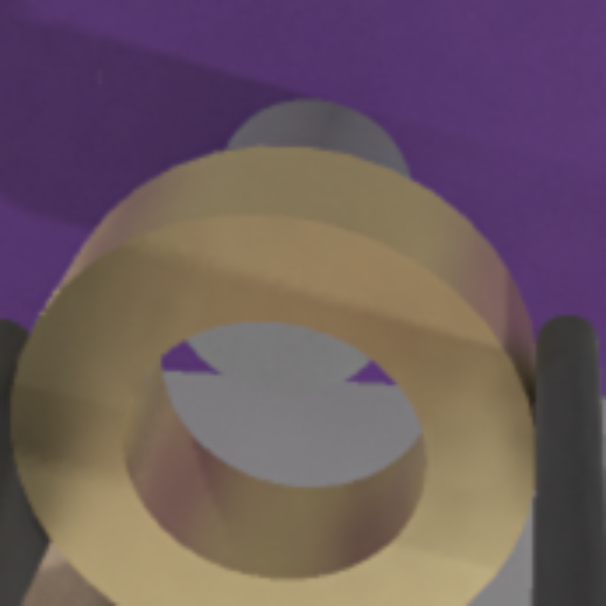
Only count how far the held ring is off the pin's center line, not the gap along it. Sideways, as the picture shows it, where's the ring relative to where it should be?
Too far right

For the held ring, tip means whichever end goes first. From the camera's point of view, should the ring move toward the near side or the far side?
Toward the far side.
